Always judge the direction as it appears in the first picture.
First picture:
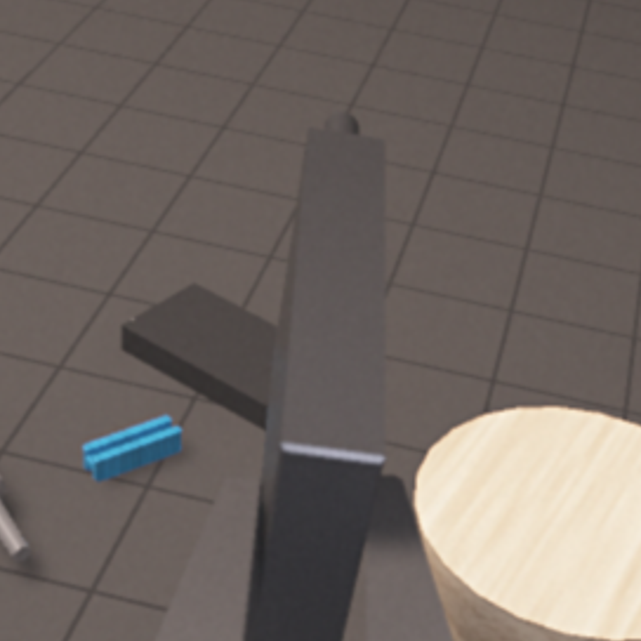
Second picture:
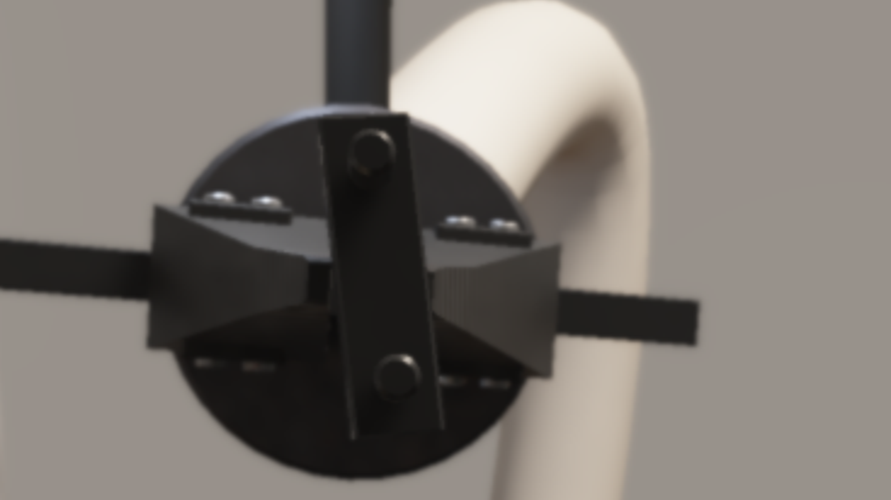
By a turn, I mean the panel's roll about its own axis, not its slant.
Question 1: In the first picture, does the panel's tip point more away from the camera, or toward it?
away
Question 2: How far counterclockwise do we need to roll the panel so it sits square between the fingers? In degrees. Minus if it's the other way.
+10
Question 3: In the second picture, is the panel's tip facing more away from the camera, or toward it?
toward
